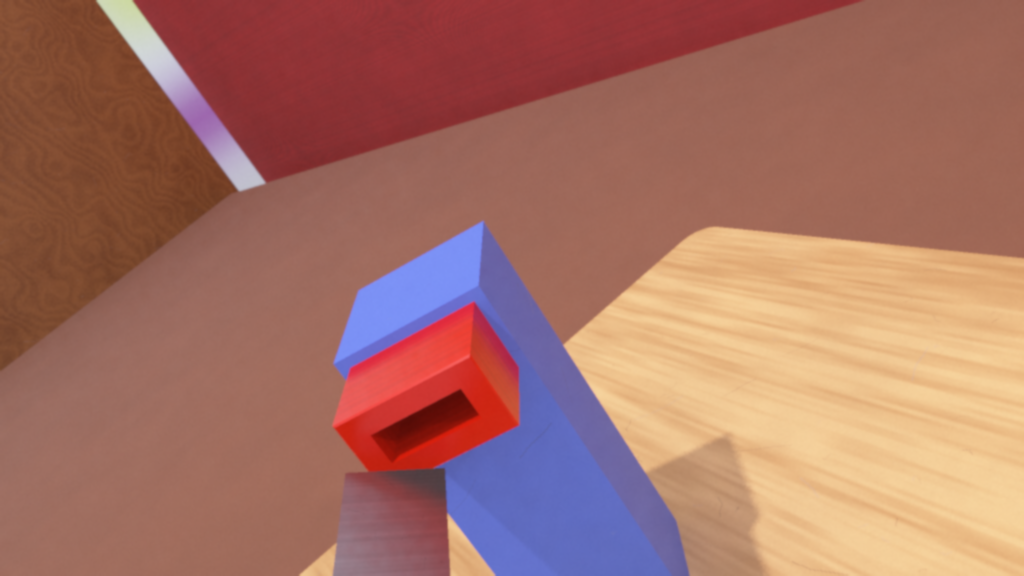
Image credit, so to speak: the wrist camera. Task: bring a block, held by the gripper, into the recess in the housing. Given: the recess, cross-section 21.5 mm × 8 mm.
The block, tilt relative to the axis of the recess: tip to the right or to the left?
Left
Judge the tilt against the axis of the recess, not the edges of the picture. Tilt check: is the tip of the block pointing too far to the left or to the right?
left
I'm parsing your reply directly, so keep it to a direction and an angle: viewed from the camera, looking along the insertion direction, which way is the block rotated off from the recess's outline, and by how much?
clockwise 31°
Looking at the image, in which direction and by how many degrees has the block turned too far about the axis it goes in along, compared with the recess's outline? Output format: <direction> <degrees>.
clockwise 31
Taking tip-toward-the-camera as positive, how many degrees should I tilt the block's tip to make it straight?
4 degrees
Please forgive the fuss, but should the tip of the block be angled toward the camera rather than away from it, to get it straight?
Yes
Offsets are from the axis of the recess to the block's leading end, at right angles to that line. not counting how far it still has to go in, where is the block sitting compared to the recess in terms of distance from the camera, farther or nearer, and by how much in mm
farther, 9.6 mm
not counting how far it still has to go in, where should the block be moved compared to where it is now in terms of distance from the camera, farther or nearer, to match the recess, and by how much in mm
nearer, 9.6 mm
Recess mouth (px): [425, 426]
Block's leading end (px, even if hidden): [396, 481]
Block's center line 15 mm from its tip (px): [394, 526]
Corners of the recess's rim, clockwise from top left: [370, 435], [460, 388], [481, 418], [392, 463]
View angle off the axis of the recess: 33°
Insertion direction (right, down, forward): [0.00, -0.42, 0.91]
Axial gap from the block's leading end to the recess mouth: 6.2 mm
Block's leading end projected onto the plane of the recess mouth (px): [399, 463]
